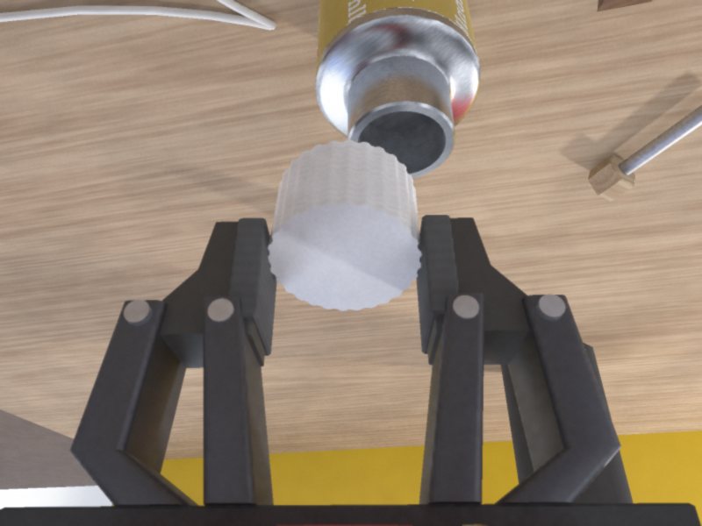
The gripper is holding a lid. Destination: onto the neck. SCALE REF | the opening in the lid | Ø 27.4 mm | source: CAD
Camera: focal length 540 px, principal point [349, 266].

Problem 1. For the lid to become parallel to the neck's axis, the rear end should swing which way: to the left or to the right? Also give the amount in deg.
Right, 1°
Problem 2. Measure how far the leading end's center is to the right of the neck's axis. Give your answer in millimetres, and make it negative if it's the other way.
-13.4
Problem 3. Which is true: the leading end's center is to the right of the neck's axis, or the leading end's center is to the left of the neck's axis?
Left
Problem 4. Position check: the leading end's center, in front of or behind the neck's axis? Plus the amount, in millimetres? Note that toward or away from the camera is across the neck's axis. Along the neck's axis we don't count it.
Behind, 0.8 mm
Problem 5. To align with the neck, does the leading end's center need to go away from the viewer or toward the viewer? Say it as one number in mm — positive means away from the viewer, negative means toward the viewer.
-0.8
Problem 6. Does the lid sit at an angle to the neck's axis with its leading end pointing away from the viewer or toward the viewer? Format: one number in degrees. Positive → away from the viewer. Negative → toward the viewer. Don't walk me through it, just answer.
11
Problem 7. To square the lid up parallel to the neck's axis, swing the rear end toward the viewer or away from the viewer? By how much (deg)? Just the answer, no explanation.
Away, 11°
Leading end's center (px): [347, 198]
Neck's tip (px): [401, 145]
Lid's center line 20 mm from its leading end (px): [344, 259]
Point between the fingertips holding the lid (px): [345, 242]
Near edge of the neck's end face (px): [402, 104]
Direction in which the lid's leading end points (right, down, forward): [0.02, -0.73, 0.69]
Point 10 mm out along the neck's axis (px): [403, 176]
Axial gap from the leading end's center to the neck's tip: 15.5 mm
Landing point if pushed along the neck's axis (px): [347, 150]
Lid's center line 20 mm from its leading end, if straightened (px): [347, 271]
